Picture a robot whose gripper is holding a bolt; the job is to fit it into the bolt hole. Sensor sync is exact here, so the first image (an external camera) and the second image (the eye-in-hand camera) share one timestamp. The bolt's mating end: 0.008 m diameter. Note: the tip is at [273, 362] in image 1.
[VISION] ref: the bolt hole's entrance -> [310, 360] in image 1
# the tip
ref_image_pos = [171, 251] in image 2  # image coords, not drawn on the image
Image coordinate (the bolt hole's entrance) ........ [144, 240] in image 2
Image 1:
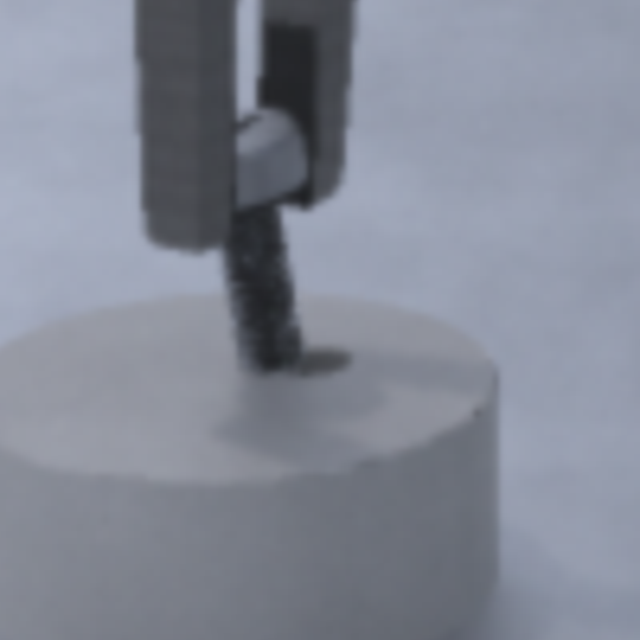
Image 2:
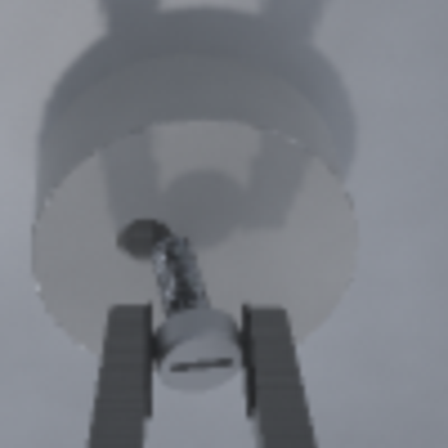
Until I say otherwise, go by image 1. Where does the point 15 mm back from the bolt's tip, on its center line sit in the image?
[251, 241]
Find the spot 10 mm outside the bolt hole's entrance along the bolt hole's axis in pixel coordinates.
[307, 277]
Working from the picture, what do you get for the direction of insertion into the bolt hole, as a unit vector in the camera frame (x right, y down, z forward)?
[0.06, 0.90, 0.44]
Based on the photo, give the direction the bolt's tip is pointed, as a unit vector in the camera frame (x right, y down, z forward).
[0.19, 0.86, 0.48]
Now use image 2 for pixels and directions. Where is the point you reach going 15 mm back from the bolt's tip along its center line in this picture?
[187, 309]
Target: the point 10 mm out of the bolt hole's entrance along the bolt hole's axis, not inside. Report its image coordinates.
[146, 275]
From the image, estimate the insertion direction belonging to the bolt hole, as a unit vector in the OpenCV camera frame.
[-0.07, -0.68, 0.73]
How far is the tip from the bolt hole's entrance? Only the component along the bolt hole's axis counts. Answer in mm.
1.1 mm
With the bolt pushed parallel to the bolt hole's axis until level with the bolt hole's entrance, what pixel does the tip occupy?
[171, 247]
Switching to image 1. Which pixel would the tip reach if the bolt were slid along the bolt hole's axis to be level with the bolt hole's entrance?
[273, 371]
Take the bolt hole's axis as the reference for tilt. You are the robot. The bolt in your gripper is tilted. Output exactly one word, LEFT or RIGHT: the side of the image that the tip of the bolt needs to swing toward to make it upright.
LEFT
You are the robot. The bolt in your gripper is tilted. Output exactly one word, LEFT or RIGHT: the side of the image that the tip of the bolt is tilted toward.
RIGHT
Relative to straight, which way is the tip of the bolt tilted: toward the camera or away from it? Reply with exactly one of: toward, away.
away
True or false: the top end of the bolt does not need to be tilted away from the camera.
False
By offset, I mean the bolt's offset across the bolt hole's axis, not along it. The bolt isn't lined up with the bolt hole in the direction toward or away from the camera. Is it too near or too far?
Too near
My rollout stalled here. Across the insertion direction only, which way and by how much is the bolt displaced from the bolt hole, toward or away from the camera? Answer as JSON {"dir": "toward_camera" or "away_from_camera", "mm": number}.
{"dir": "toward_camera", "mm": 3.1}
